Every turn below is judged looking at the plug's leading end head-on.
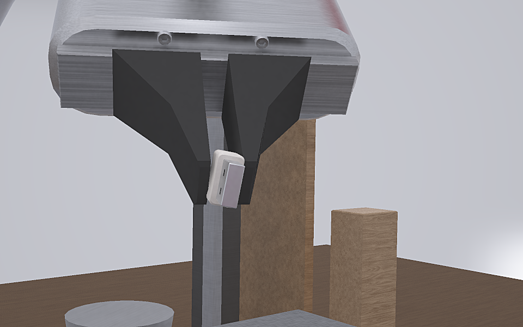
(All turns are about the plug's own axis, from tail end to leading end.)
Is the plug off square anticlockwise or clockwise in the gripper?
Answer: Clockwise
